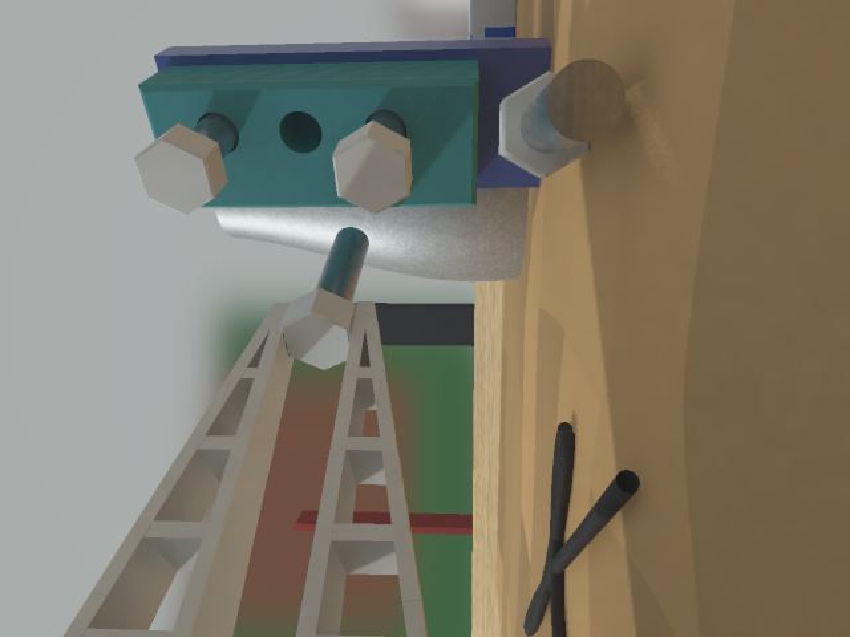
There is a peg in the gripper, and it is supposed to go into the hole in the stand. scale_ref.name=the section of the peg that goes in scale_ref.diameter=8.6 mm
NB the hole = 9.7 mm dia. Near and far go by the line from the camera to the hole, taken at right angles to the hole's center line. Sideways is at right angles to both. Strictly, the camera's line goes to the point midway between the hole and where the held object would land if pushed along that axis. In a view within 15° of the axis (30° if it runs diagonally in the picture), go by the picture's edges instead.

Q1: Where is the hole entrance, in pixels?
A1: (300, 132)
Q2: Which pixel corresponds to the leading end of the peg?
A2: (352, 241)
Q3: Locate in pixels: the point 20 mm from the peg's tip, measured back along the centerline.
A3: (335, 289)
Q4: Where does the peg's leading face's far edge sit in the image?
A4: (346, 254)
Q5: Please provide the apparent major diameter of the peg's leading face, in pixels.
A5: 34
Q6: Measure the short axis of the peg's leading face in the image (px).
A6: 28
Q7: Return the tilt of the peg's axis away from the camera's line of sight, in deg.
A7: 34.7
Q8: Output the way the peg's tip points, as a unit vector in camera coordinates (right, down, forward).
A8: [0.09, -0.64, 0.76]
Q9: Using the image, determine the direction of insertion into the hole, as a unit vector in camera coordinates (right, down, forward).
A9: [0.05, -0.60, 0.80]
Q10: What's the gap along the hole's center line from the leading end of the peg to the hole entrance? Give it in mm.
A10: 0 mm
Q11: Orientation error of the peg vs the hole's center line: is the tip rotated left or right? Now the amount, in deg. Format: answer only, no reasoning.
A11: 0.7° right
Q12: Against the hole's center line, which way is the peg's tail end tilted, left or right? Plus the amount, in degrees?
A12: 0.7° left
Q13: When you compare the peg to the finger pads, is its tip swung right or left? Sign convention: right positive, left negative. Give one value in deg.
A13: 2.6
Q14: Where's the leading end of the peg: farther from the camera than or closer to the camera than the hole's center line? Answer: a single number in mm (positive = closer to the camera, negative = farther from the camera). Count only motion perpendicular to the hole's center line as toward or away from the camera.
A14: -20
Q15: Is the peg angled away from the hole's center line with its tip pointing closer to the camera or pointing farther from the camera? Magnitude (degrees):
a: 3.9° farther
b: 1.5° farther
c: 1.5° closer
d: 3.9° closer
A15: d
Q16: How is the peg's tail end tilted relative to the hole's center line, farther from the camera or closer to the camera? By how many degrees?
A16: 3.9° farther
